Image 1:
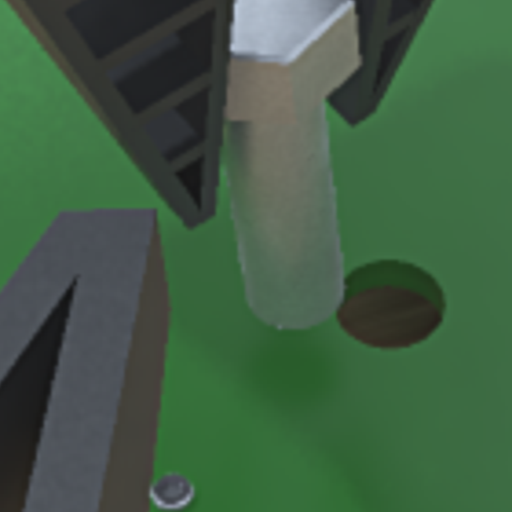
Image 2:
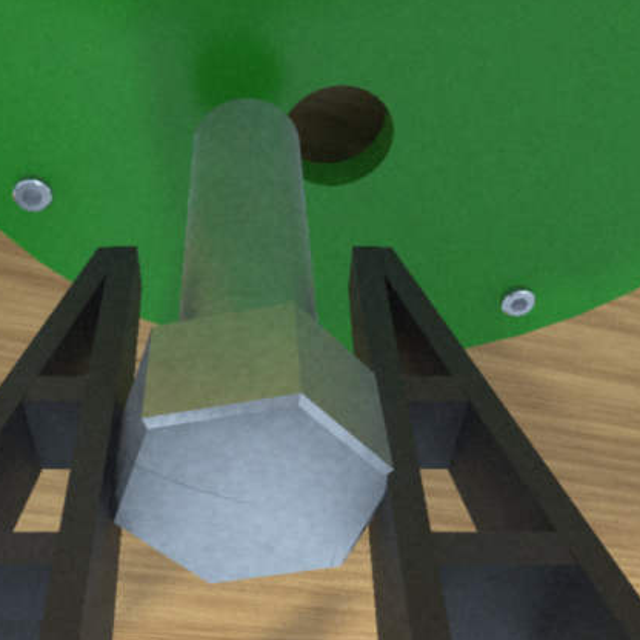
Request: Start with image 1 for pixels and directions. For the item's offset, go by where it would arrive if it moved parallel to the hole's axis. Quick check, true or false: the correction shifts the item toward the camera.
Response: False
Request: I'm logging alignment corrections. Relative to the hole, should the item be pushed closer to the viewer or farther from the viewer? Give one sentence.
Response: It should be pushed farther from the viewer.
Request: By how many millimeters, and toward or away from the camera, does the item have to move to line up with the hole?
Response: 4.0 mm away from the camera.
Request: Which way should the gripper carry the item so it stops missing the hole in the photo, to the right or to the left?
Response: It should carry it to the right.
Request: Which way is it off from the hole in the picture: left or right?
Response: Left
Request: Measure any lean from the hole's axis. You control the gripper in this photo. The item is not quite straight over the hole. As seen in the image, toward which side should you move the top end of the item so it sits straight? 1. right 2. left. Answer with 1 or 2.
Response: 1
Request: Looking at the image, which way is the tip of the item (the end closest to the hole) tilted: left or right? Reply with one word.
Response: right
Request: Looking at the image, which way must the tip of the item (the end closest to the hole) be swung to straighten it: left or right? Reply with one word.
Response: left
